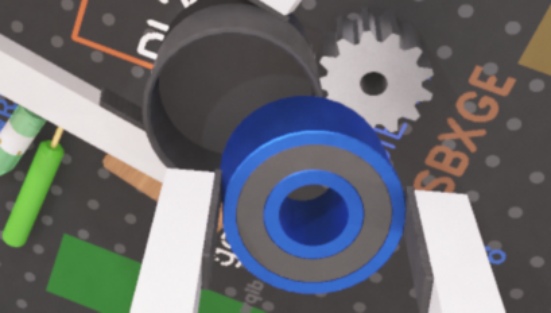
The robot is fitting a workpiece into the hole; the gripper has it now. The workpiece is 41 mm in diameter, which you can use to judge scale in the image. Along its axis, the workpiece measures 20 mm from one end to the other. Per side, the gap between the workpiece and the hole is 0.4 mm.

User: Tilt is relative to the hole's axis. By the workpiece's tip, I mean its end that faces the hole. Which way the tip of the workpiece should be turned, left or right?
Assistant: It should be turned to the right.
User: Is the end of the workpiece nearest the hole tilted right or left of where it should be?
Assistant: left
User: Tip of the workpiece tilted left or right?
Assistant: Left
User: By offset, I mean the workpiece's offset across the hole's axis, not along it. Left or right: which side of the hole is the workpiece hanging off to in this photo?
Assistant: right
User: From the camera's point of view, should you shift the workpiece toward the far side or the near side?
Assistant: The near side
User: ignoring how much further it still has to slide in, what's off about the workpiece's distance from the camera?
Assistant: it's too far
